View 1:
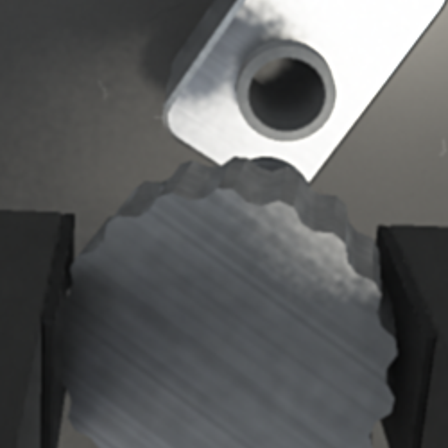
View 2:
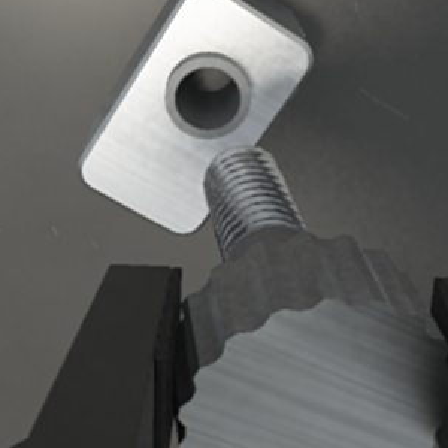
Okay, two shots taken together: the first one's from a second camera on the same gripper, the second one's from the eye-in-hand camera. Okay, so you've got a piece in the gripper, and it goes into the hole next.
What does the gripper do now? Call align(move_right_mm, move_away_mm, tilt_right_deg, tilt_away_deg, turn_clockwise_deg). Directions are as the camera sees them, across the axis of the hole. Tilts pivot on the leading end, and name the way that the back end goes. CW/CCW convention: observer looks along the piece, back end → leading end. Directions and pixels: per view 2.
align(-6.7, 1.2, -7, -7, 0)
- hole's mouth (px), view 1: [286, 94]
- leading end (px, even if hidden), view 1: [267, 199]
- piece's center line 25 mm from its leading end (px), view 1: [253, 246]
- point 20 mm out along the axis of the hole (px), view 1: [293, 124]
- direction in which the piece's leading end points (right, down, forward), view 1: [0.17, -0.13, 0.98]
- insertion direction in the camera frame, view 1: [0.04, -0.25, 0.97]
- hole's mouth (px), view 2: [207, 99]
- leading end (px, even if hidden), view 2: [241, 179]
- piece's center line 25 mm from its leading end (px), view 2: [266, 251]
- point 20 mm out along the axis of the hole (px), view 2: [208, 125]
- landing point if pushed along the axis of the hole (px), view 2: [233, 93]
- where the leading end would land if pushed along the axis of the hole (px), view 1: [256, 100]
